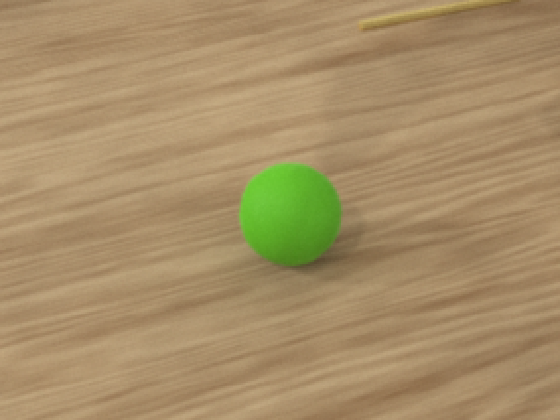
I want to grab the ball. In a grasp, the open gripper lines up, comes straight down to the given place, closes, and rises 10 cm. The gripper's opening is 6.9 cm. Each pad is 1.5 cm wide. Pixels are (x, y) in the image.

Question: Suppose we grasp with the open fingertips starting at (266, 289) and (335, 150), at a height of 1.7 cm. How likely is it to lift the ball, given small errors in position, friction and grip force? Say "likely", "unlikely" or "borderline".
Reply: likely
